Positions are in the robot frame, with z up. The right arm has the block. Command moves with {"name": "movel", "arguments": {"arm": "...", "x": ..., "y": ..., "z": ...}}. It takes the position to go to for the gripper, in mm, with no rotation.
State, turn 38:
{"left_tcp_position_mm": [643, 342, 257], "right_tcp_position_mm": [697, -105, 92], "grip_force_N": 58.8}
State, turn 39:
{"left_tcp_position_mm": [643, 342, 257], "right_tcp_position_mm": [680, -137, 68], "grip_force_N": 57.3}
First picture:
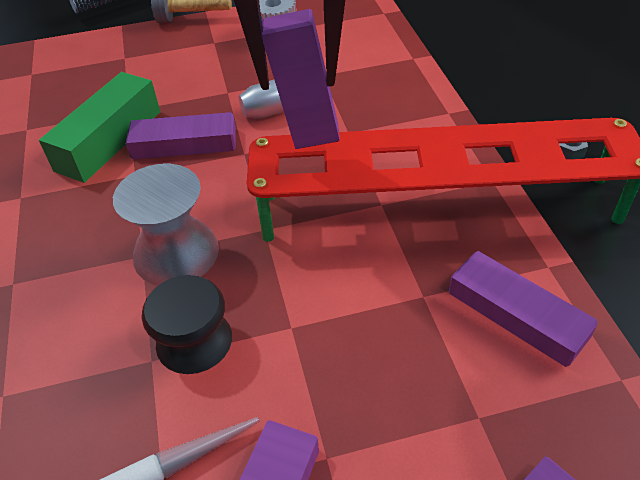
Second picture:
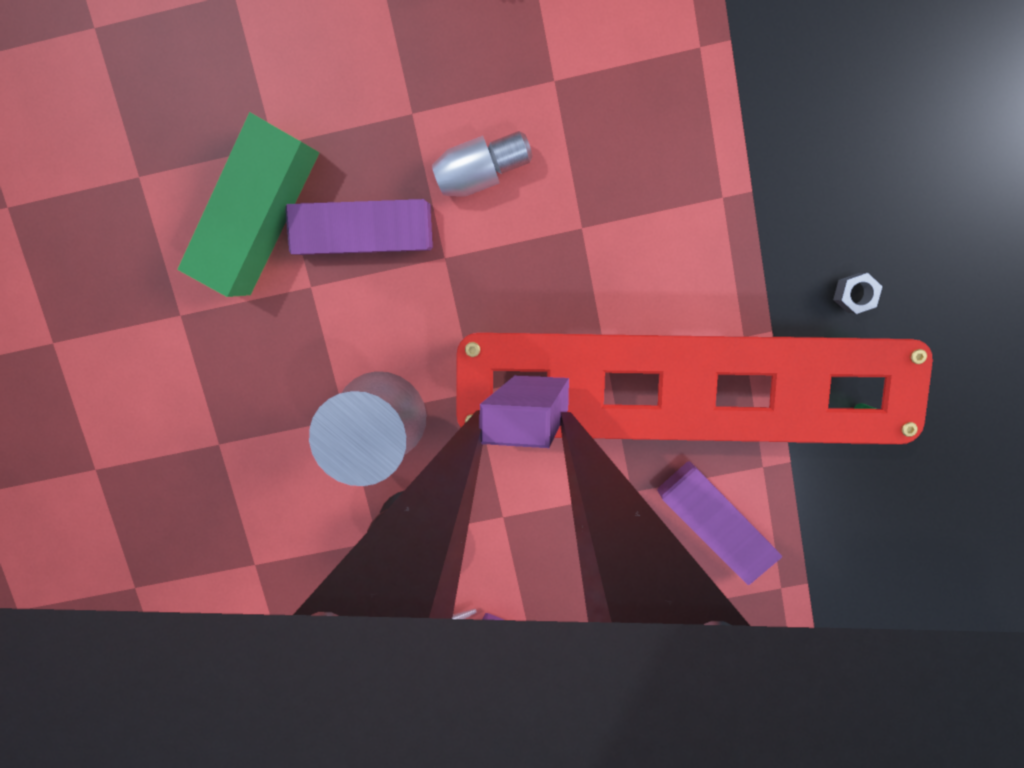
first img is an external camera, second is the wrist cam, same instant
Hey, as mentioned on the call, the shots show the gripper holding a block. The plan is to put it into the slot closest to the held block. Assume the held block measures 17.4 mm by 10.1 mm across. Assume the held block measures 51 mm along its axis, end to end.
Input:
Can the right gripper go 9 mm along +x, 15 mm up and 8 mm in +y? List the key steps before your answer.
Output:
Now at [680, -137, 68]
Move by [9, 8, 15]
x: 680 + 9 = 689
y: -137 + 8 = -129
z: 68 + 15 = 83
So: {"name": "movel", "arguments": {"arm": "right", "x": 689, "y": -129, "z": 83}}
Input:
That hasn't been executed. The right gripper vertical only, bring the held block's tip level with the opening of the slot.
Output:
{"name": "movel", "arguments": {"arm": "right", "x": 680, "y": -137, "z": 57}}
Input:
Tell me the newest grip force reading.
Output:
57.3 N
